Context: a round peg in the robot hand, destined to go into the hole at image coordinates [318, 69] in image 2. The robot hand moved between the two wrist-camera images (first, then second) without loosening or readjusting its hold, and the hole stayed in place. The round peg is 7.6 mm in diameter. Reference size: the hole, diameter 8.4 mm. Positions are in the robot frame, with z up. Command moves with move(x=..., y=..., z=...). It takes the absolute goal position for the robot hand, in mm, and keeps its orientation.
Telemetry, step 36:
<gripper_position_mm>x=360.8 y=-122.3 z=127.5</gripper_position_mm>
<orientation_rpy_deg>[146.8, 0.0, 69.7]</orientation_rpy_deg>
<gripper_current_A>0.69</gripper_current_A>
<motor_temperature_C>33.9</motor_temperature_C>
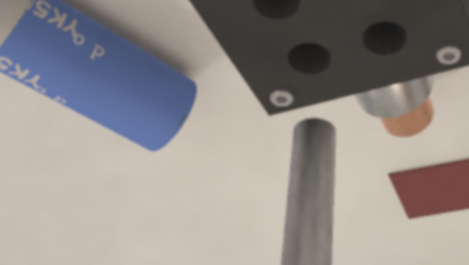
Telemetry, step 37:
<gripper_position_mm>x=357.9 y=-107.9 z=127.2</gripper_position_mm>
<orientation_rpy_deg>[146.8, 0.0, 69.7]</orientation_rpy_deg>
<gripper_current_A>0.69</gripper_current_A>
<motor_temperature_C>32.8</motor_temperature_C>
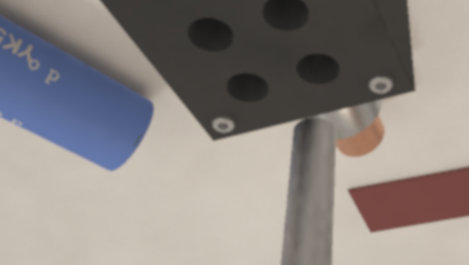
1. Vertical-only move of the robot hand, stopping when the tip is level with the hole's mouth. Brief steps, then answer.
Now at x=357.9 y=-107.9 z=127.2
Move by x=0.0 y=0.0 z=-15.4
x: 357.9 + 0.0 = 357.9
y: -107.9 + 0.0 = -107.9
z: 127.2 - 15.4 = 111.8
Final answer: move(x=357.9, y=-107.9, z=111.8)
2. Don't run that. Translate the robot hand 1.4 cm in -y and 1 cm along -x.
move(x=347.9, y=-121.9, z=127.2)
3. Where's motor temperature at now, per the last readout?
32.8 C
